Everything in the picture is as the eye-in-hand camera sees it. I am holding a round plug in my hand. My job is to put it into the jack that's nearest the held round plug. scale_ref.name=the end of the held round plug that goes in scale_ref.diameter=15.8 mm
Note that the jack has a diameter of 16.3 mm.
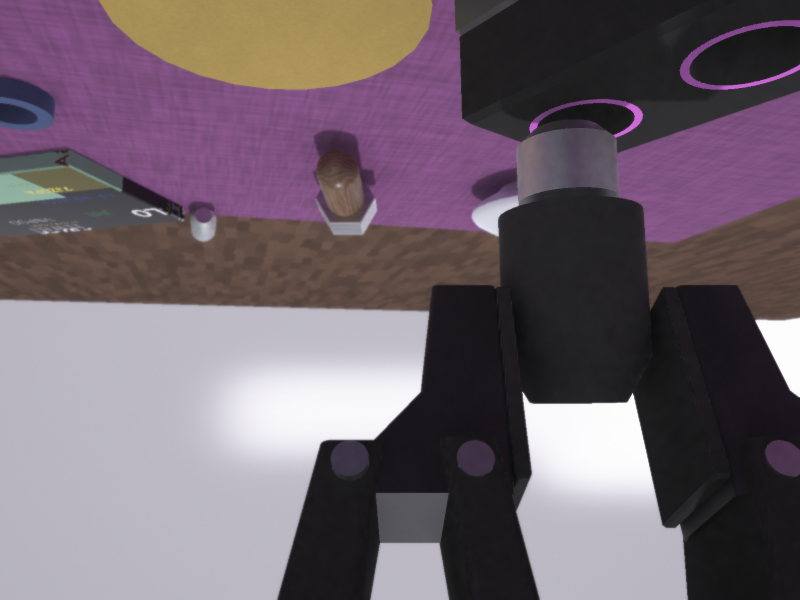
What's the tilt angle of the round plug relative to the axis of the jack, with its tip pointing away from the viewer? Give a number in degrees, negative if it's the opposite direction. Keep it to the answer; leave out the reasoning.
-1
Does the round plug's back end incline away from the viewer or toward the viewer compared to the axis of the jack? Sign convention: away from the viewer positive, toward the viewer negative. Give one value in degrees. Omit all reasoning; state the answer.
1
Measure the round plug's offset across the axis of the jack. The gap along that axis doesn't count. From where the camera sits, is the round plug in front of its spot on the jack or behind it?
in front
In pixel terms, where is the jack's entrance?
(584, 123)
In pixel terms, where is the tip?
(564, 132)
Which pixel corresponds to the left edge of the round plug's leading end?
(530, 136)
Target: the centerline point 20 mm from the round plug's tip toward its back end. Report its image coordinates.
(570, 252)
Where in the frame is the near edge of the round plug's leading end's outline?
(563, 119)
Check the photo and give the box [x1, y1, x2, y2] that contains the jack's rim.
[536, 102, 634, 142]
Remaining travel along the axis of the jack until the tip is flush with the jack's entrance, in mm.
3.9 mm
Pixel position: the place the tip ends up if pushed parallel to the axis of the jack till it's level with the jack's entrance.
(563, 110)
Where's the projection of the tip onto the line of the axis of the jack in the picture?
(586, 145)
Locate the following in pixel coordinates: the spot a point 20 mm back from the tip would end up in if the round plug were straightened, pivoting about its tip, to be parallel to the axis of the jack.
(571, 252)
